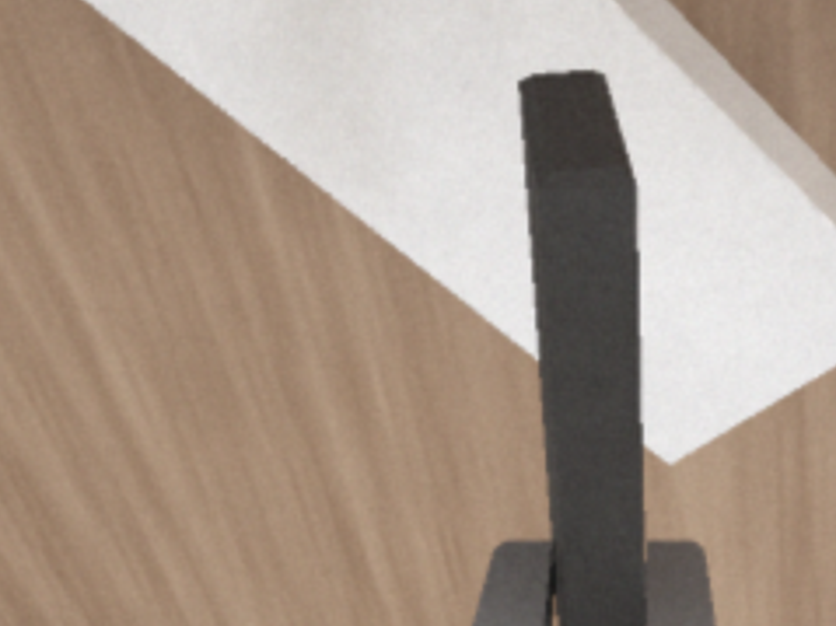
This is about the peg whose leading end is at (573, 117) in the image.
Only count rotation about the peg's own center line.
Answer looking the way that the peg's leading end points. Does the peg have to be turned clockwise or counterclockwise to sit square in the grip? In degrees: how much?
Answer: 9.7° counterclockwise

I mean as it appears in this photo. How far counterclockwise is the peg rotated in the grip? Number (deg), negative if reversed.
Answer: 9.7

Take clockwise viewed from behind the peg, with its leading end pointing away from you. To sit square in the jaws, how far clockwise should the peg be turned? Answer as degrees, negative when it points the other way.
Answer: -9.7
